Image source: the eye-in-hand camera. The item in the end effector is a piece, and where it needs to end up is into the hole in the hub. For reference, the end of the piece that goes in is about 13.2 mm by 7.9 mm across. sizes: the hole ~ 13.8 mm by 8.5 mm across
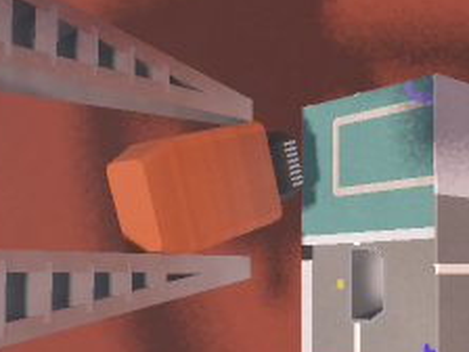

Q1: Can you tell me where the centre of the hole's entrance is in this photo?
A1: (367, 284)
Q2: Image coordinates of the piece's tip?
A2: (284, 163)
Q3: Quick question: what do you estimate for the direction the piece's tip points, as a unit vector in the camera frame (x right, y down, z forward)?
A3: [0.50, -0.26, 0.83]
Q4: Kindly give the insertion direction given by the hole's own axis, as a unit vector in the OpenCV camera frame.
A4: [0.69, 0.03, 0.72]
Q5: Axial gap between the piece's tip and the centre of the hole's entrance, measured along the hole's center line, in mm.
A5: 9.8 mm
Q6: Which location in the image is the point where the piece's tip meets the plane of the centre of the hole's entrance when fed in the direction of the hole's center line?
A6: (321, 168)
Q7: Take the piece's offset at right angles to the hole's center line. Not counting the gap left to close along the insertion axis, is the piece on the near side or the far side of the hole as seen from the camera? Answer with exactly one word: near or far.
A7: far
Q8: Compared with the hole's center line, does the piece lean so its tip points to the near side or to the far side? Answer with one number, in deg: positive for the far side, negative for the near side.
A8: 14
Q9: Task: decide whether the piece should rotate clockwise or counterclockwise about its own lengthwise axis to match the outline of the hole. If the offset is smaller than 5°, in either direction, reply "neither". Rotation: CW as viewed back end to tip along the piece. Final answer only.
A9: neither
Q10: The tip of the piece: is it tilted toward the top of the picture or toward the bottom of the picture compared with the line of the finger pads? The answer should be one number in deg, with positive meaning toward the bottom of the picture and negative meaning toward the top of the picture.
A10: -17
